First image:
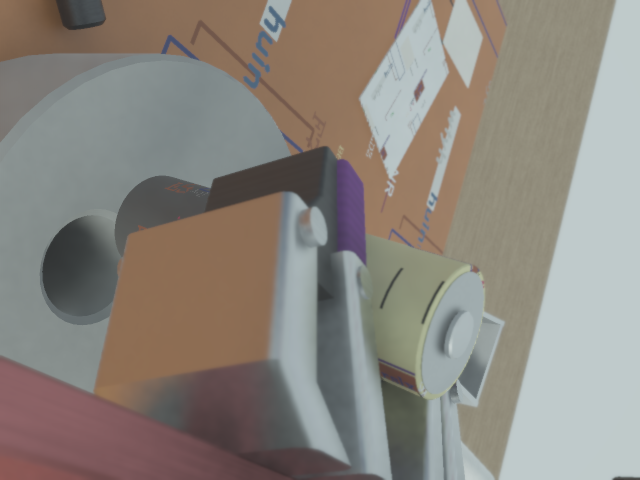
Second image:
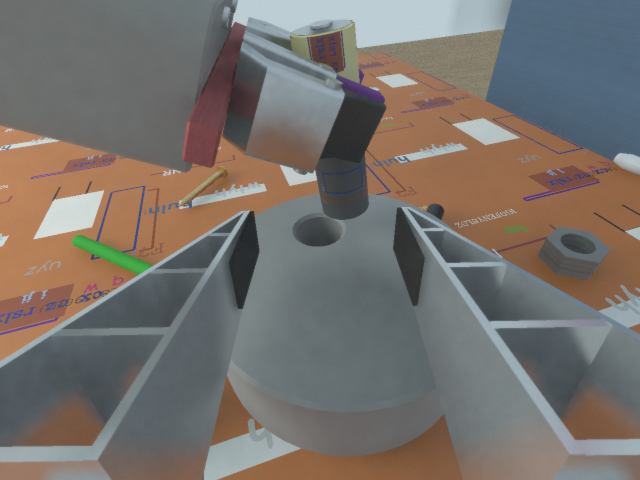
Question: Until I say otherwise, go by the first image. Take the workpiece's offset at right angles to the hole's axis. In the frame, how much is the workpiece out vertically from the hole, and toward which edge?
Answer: 12.1 mm, toward the top edge
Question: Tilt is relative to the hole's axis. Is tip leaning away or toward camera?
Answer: away
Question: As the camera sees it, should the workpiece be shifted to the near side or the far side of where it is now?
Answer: the near side
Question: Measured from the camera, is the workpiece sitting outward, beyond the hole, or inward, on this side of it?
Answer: Outward
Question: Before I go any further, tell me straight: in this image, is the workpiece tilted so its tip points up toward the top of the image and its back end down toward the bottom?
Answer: Yes
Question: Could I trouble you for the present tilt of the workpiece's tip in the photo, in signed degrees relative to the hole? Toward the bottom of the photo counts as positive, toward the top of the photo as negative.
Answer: -6°
